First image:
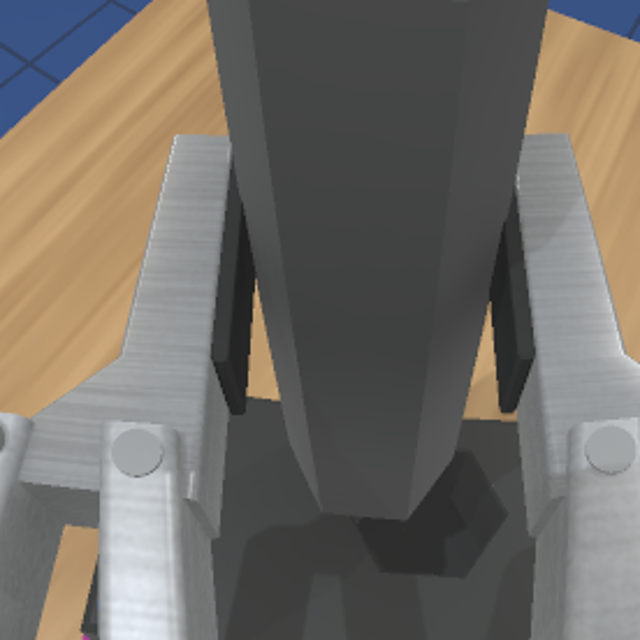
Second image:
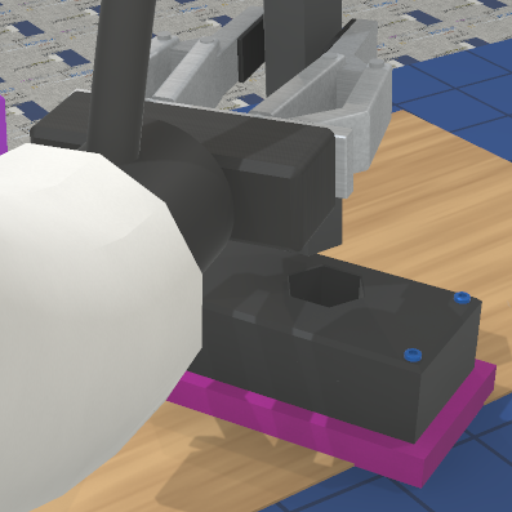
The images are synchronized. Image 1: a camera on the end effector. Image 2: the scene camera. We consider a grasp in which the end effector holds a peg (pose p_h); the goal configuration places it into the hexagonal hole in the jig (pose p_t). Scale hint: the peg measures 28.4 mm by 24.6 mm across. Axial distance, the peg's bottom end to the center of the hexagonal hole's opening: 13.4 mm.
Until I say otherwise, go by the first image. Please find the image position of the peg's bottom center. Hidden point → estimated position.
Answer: (371, 453)
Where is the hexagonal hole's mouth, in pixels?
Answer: (426, 509)
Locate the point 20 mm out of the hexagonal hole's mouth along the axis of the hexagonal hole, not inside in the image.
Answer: (438, 474)
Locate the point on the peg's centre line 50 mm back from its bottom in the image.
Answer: (371, 330)
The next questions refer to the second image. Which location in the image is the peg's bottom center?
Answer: (305, 236)
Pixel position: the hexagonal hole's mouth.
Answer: (325, 285)
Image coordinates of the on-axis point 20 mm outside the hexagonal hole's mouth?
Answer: (329, 234)
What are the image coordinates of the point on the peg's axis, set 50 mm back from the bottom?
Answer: (303, 105)
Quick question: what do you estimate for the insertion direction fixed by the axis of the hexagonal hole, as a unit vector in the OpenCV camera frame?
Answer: [-0.02, 0.85, 0.52]
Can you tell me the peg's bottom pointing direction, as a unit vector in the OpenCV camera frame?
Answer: [0.04, 0.84, 0.54]
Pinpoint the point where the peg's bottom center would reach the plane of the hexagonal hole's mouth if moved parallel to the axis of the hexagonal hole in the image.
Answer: (304, 270)
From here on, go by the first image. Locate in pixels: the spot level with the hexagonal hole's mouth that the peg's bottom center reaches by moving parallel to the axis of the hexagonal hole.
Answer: (367, 478)
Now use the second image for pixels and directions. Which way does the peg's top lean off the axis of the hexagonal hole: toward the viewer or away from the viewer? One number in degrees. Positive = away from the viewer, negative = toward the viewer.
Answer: -1
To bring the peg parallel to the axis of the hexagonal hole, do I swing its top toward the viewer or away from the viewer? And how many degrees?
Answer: away, 1°
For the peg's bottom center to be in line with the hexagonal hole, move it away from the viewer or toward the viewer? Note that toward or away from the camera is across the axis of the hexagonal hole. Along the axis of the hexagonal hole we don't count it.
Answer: toward
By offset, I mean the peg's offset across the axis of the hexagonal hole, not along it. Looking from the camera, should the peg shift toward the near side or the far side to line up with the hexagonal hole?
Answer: Near side
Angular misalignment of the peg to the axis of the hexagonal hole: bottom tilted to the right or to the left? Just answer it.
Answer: right
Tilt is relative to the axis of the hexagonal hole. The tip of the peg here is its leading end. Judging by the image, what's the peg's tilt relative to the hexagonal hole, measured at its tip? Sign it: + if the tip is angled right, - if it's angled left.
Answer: 3°
